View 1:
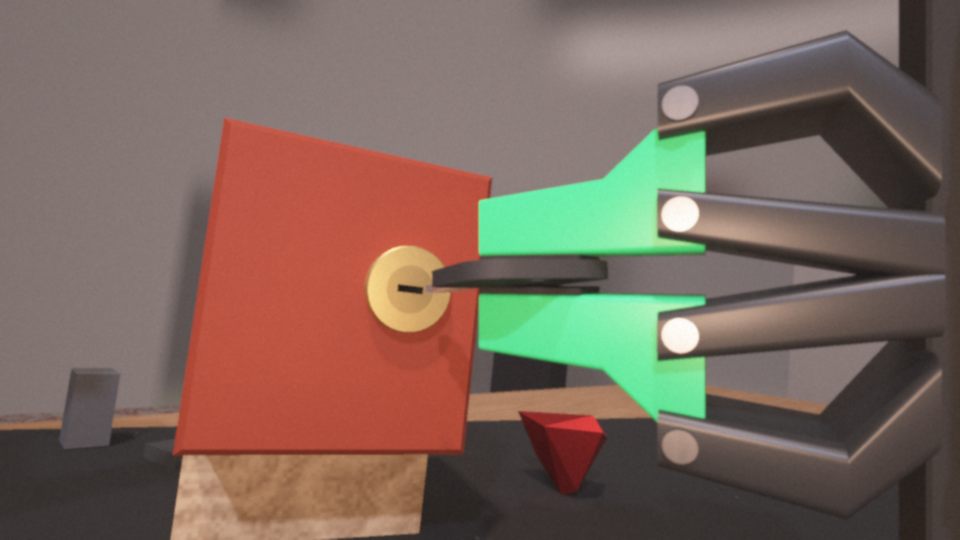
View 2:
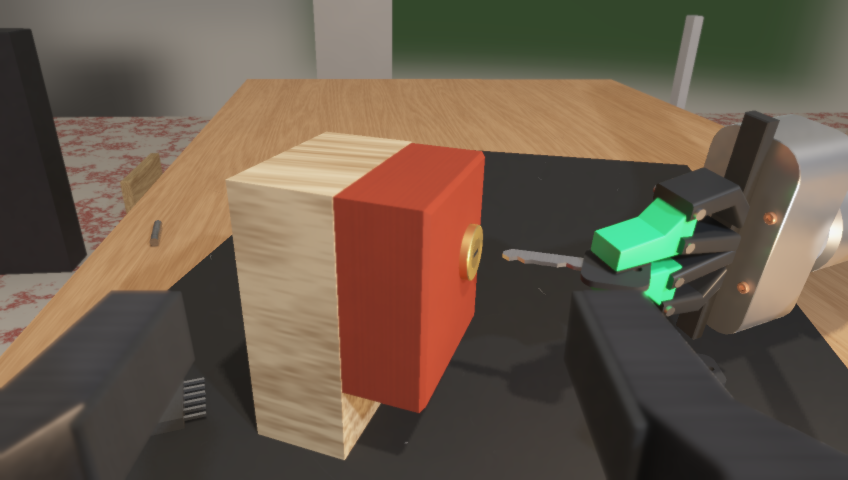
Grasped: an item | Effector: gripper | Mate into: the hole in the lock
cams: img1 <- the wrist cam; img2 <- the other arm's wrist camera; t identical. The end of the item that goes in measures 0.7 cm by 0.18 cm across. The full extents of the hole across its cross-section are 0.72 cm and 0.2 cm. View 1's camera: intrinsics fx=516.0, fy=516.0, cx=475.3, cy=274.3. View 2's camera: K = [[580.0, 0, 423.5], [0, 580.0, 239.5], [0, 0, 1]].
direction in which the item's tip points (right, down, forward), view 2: [-0.94, -0.12, 0.32]

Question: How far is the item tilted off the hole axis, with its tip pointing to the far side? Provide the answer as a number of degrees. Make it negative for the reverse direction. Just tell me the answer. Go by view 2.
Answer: 1.2

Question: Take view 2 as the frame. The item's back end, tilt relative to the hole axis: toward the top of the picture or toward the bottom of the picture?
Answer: up

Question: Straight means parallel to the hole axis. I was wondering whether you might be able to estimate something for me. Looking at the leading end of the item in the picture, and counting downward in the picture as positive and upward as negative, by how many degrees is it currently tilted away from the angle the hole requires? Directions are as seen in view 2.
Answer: +2.2°

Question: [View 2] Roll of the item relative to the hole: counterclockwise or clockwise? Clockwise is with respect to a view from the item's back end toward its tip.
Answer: counterclockwise

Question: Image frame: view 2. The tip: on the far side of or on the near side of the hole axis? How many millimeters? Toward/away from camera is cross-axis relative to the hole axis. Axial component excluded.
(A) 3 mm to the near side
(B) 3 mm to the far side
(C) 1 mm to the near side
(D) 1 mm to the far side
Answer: B
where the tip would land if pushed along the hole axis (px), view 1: [421, 290]
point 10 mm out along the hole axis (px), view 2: [499, 257]
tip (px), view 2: [503, 254]
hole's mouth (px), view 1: [410, 289]
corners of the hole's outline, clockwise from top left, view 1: [397, 283], [423, 287], [422, 294], [397, 291]
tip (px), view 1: [433, 289]
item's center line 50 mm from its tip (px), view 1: [531, 272]
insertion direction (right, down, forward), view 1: [-0.39, 0.04, 0.92]
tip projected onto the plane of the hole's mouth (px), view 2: [477, 249]
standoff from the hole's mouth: 11 mm
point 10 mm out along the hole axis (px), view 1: [421, 288]
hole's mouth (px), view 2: [475, 253]
